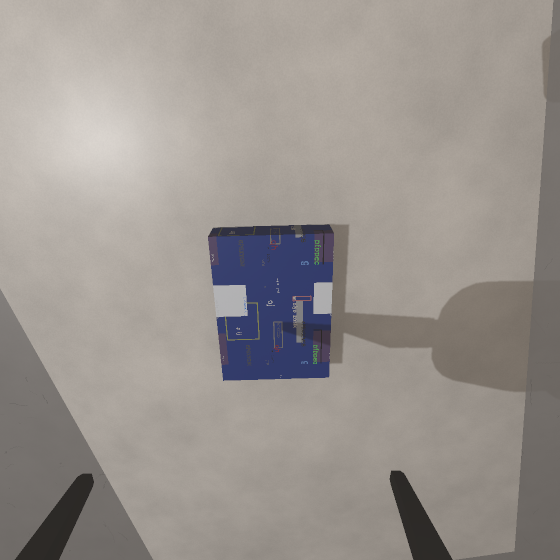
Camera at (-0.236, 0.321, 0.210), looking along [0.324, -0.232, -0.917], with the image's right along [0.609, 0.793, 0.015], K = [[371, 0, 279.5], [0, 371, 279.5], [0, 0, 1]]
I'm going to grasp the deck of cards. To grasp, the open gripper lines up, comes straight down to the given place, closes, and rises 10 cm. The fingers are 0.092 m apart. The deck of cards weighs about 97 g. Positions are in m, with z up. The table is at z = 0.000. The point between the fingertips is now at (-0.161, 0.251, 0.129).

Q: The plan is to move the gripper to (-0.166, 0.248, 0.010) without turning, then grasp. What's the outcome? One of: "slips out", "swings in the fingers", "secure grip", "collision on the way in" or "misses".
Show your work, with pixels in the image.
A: Open fingertips: (170, 300) and (324, 299)
Their height above the table: 0.010 m
Way in: a finger hits the deck of cards at (326, 303).
Answer: collision on the way in

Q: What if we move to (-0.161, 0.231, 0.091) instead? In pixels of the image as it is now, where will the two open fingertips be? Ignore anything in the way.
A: (101, 418) and (322, 416)

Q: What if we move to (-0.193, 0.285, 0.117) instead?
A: (107, 330) and (423, 328)

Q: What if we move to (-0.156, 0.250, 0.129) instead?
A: (102, 488) and (394, 485)
